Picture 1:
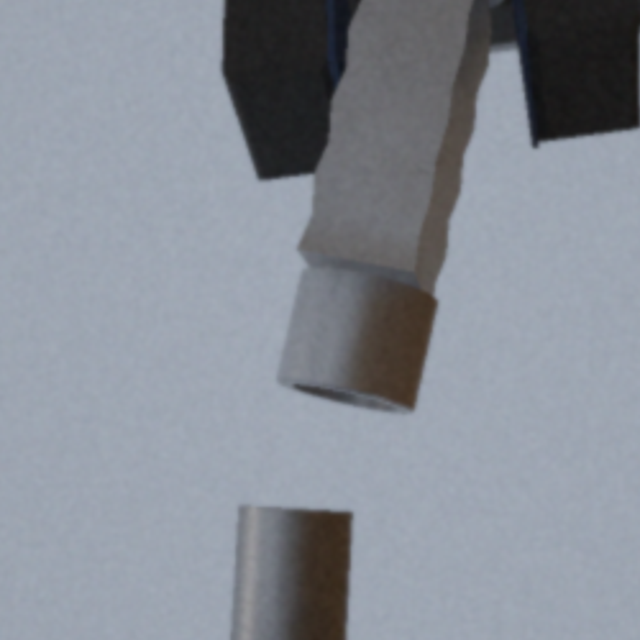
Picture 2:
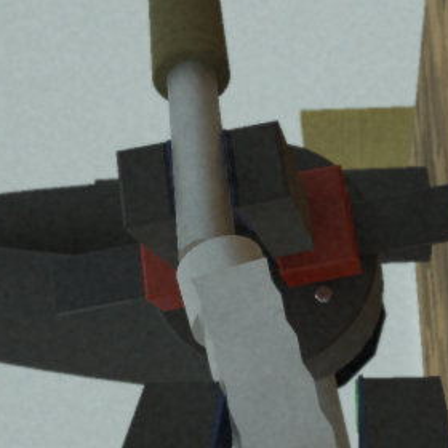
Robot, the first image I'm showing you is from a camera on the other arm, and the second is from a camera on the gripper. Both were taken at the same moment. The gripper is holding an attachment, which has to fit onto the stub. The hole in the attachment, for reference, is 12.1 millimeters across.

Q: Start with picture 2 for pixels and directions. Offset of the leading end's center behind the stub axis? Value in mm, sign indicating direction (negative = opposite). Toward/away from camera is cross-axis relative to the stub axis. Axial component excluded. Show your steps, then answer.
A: Picture 2: leading end at [220, 265], stub at [208, 256]
Picture 1: leading end at [344, 397], stub at [295, 508]
Let g be the gap along the axis, d the offset away from picture 2's camera, and s the offset to the right in picture 2
s ≈ 2.0 mm
In picture 2 it looks 1.9 mm out along the axis: 0.79 g + 0.62 d = 1.9
In picture 1 it looks 12.5 mm out along the axis: 1.0 g - 0.01 d = 12.5
Solving: g = 12.4 mm, d = -12.7 mm
Answer: -12.7
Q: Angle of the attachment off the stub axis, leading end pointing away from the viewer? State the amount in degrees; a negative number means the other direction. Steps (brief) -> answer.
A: If it were straight, the attachment would be seen about 52° from end-on
It's seen about 49° from end-on
Its rear end leans 52 - 49 = 3° toward the viewer, so its leading end points away from the viewer
Answer: +3
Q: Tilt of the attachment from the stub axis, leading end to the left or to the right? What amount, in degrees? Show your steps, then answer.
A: Leading end at [220, 265]
30 mm back along its center line: [265, 402]
If it were straight, that would be at [235, 415]
The difference has a component of 30.9 px to the right
At about 6.37 px/mm, that's 30.9 / 6.37 = 4.9 mm
Its rear end leans asin(4.9 / 30) = 9° that way, so its leading end points to the left
Answer: 9 degrees left
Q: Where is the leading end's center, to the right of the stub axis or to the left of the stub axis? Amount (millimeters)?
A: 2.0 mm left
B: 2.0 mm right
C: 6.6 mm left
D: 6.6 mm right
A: B
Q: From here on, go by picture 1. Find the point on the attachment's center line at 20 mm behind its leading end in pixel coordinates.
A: [383, 226]
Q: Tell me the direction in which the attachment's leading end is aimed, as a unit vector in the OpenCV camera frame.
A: [-0.22, 0.96, -0.15]
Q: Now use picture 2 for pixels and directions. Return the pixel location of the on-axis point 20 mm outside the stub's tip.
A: [216, 341]
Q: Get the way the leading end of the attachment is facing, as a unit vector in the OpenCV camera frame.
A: [-0.34, -0.63, 0.70]
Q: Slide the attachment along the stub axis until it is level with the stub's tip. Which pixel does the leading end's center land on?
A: [214, 214]
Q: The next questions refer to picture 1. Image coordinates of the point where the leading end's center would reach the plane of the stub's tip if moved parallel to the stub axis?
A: [338, 509]
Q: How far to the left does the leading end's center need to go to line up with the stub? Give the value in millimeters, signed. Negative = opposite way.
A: +4.6
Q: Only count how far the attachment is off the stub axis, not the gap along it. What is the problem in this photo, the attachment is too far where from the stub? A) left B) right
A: B
